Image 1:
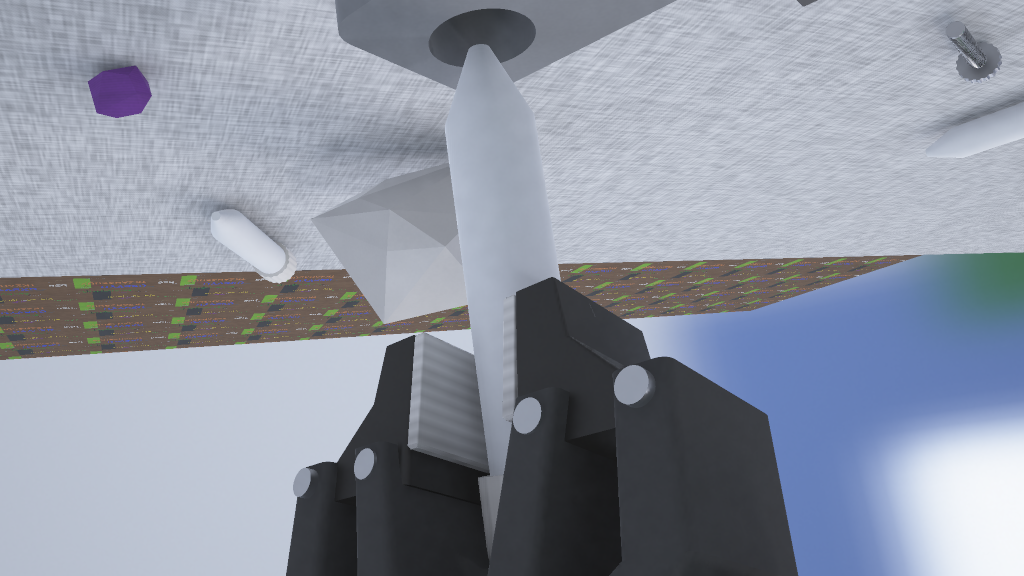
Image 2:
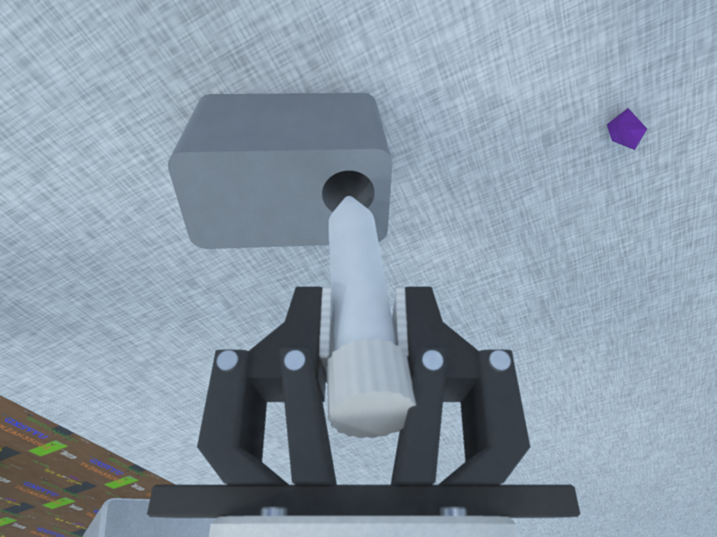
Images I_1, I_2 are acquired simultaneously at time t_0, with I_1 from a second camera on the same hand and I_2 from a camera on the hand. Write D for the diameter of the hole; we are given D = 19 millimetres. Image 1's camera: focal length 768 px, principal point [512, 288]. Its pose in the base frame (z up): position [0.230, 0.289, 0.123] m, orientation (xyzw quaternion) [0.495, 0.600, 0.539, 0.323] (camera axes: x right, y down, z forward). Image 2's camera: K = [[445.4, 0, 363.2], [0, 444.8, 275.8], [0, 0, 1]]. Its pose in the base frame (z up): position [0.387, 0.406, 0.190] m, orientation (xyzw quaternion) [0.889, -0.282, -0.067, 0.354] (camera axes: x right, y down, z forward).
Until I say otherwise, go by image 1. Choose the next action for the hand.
It's lined up and straight, so guide it straight in.
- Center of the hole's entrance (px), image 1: [482, 39]
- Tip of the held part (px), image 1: [479, 49]
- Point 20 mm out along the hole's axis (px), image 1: [498, 145]
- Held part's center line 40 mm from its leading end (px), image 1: [511, 271]
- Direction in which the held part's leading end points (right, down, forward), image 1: [-0.14, -0.97, 0.21]
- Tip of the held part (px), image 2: [349, 200]
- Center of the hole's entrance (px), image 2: [348, 194]
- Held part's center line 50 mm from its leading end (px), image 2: [360, 300]
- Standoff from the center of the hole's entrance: 2.4 mm
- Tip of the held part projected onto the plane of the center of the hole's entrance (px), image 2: [348, 197]
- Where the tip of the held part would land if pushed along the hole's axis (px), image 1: [477, 37]
